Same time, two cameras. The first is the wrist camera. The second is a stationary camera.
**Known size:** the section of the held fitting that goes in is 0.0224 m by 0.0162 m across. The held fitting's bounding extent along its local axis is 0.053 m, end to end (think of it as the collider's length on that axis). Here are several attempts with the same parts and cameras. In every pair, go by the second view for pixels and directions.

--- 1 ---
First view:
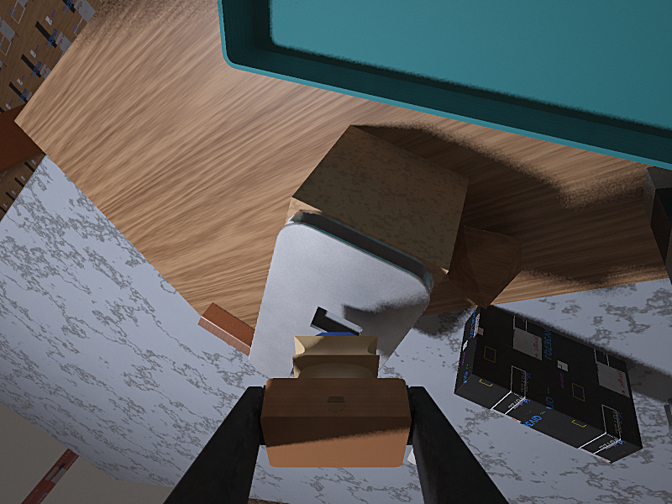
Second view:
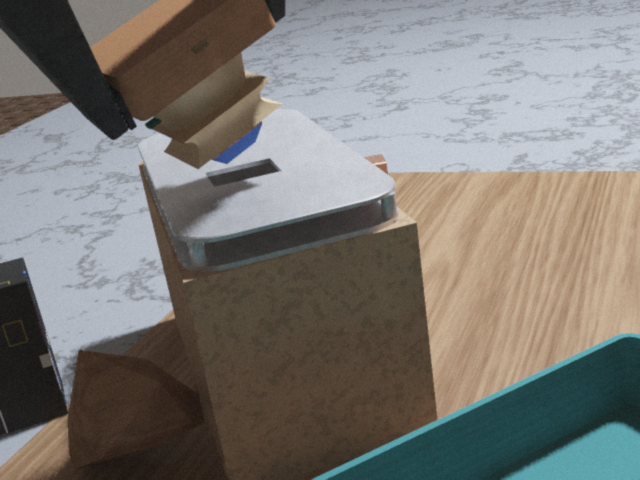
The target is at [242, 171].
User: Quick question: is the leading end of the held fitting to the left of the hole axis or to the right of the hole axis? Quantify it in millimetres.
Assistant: 1.5 mm left
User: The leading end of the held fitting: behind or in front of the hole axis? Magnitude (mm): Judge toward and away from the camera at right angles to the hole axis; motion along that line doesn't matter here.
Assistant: 6.3 mm in front
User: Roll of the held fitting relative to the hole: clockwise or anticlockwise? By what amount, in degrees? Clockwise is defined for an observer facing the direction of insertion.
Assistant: 17.0° anticlockwise
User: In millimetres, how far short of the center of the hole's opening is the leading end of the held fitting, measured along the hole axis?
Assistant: 10.5 mm

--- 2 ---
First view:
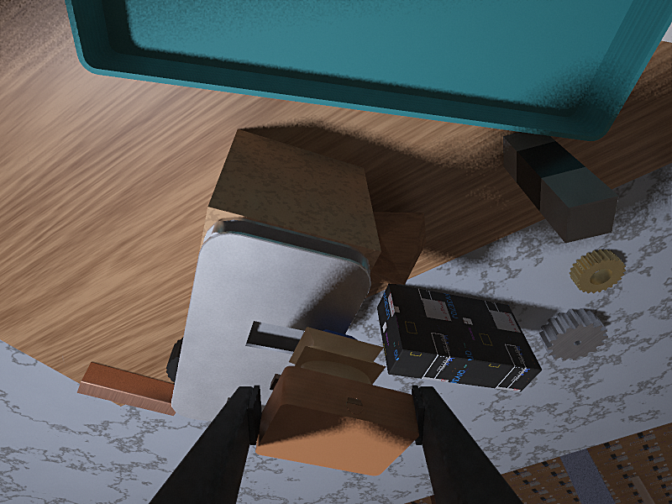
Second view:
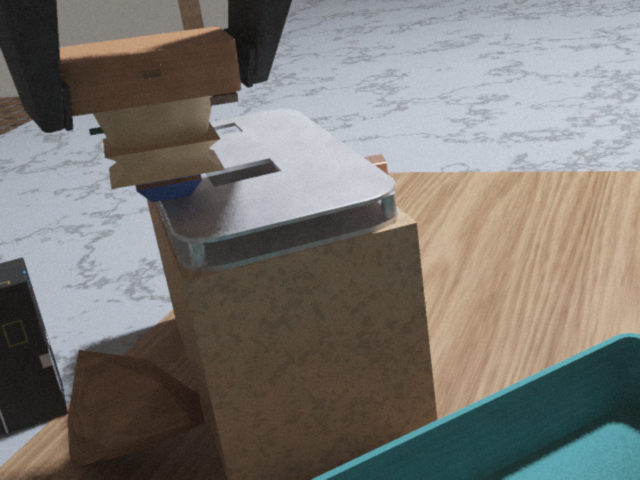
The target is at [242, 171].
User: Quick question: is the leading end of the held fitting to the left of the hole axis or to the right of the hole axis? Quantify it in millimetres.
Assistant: 27.3 mm left
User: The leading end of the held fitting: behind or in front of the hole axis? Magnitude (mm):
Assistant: 12.0 mm in front
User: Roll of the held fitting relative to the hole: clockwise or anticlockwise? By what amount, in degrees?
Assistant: 2.1° clockwise
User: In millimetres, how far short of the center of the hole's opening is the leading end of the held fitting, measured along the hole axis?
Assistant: 0.5 mm

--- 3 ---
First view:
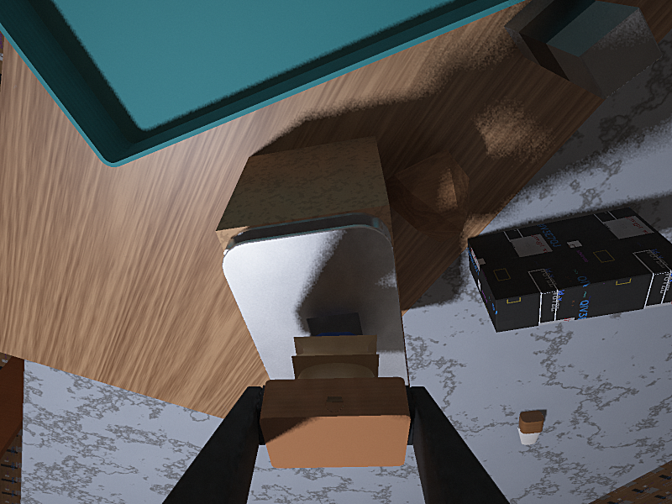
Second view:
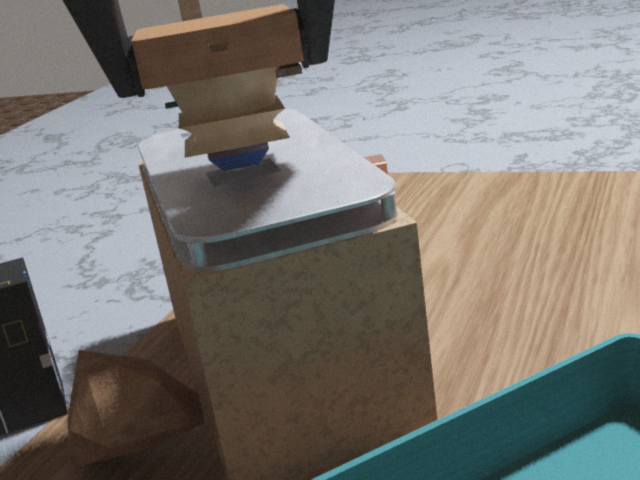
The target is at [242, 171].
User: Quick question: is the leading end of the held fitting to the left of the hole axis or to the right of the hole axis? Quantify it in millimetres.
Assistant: 0.4 mm left
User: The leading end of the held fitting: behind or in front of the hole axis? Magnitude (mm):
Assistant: 5.2 mm behind
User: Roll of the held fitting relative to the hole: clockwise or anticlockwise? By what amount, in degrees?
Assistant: 8.1° clockwise
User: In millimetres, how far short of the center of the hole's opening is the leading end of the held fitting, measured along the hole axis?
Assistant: 1.5 mm
